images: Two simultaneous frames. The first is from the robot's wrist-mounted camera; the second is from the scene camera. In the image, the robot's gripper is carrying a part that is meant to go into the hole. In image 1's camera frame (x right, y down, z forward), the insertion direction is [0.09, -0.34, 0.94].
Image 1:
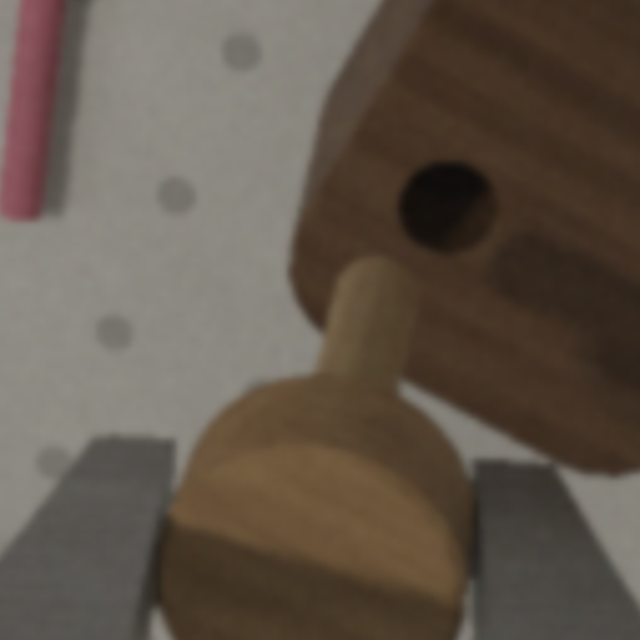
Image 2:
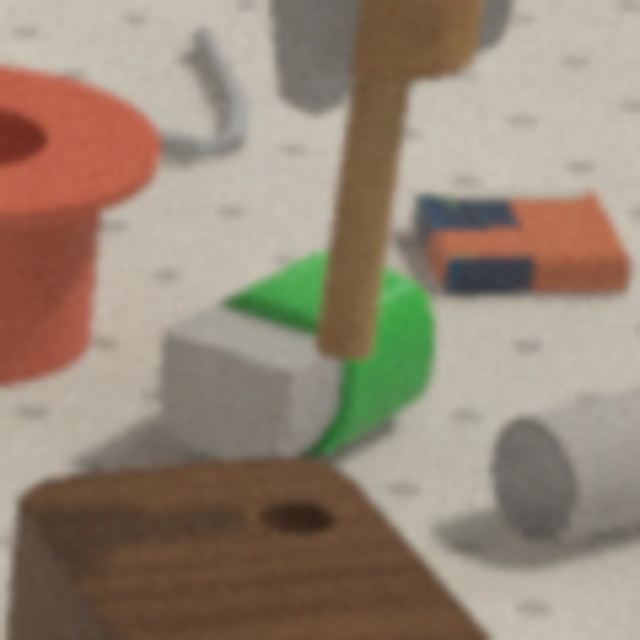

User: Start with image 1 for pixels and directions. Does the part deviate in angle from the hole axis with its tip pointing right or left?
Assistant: right
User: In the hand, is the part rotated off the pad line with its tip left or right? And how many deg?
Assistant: 5° right
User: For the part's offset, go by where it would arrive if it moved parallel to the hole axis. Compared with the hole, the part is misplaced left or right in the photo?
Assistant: Left
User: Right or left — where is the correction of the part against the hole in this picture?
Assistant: Right
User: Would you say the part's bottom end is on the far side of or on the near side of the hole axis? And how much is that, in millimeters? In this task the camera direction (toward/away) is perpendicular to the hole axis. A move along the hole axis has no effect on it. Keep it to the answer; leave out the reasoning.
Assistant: 0.5 mm to the far side
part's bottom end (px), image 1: (376, 294)
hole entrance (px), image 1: (448, 208)
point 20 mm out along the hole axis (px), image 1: (442, 314)
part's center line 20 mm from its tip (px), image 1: (347, 422)
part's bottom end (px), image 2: (343, 350)
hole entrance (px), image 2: (297, 516)
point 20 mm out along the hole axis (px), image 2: (317, 329)
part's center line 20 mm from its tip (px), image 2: (370, 156)
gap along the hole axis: 16.4 mm
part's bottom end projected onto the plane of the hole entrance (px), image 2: (326, 502)
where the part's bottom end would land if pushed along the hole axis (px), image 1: (387, 209)
